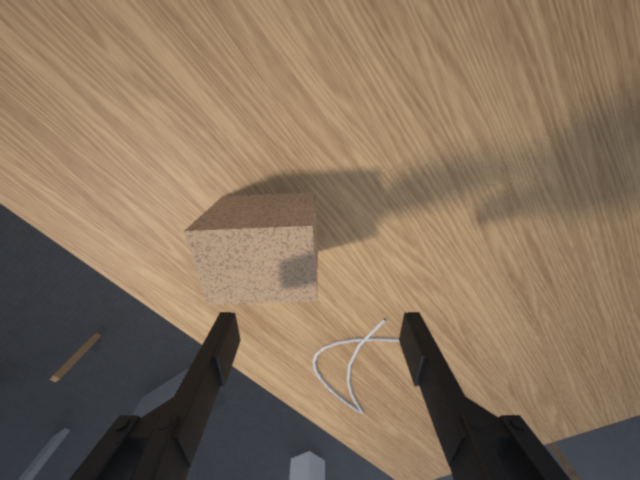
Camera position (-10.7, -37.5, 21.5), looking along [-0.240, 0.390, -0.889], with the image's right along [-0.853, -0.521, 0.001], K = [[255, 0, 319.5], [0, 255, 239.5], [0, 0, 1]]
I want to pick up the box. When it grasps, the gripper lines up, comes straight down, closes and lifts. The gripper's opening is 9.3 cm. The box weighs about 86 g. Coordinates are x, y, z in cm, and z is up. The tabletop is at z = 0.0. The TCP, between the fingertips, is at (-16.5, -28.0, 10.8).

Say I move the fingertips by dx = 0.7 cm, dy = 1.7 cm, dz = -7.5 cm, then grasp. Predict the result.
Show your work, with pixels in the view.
Open fingertips: (247, 269) and (356, 269)
Their height above the table: 3.3 cm
Way in: a finger hits the box at (231, 286).
Answer: A finger hits the box on the way in.

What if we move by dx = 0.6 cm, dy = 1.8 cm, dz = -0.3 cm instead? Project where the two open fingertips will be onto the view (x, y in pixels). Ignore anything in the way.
(219, 336) and (372, 336)

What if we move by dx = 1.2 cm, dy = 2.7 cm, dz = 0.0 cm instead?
(201, 347) and (355, 347)
